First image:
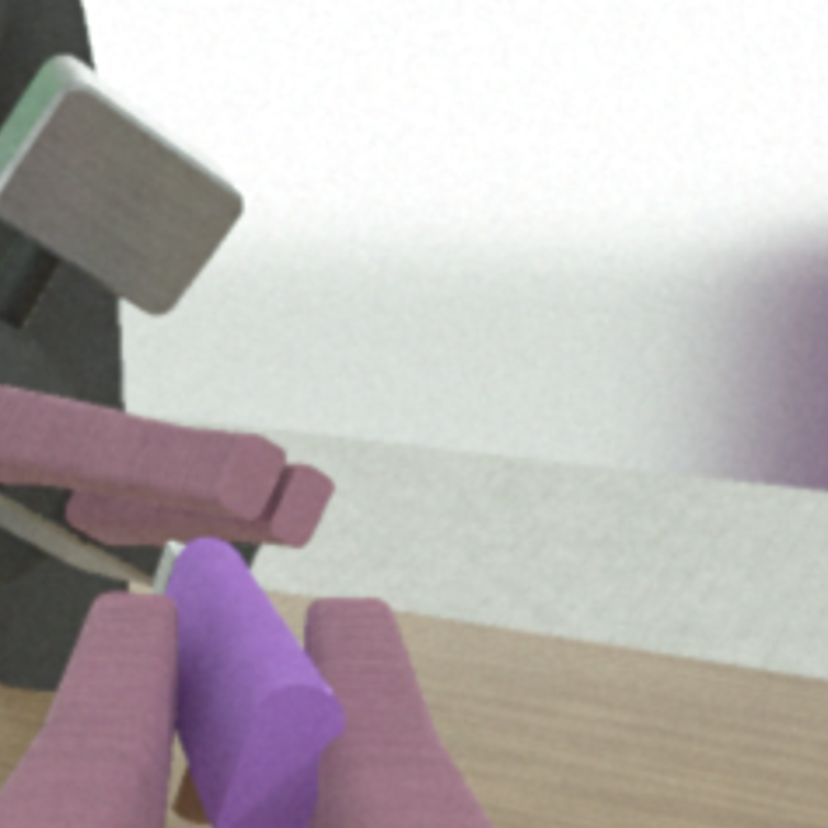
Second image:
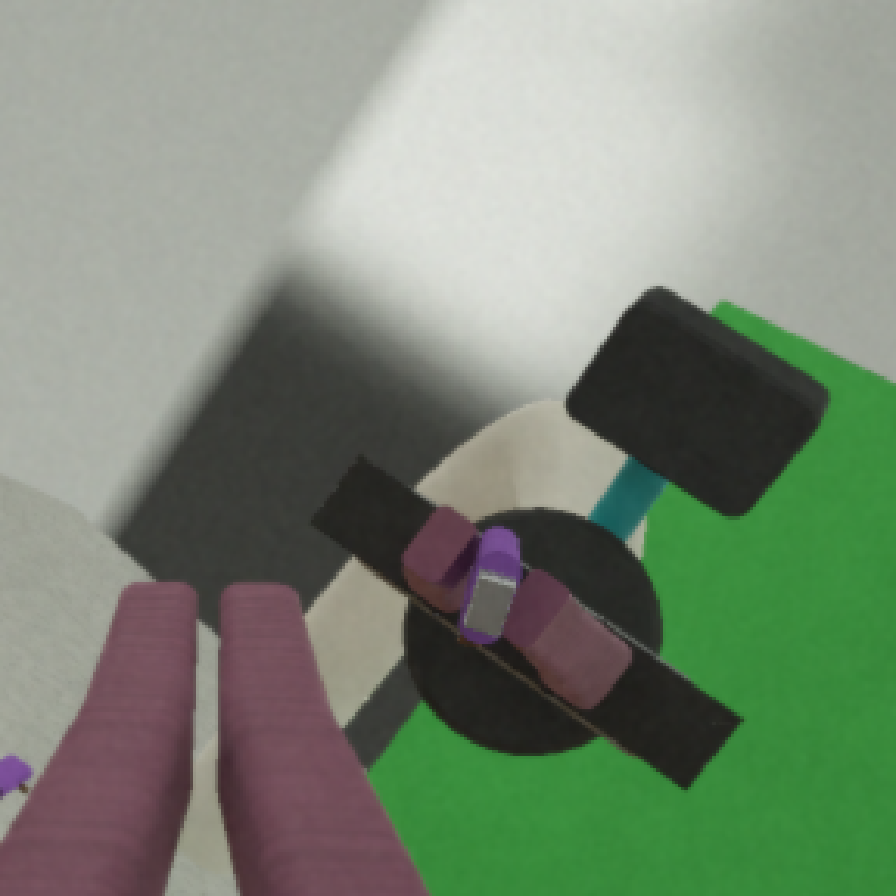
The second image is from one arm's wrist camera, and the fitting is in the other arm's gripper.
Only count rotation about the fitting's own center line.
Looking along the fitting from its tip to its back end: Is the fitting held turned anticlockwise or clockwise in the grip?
Anticlockwise

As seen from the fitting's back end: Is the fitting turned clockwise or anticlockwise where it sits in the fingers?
Clockwise

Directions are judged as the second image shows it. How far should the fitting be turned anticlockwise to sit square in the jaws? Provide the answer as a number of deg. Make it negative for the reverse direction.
-18

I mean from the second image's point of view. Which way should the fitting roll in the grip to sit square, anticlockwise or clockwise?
Clockwise
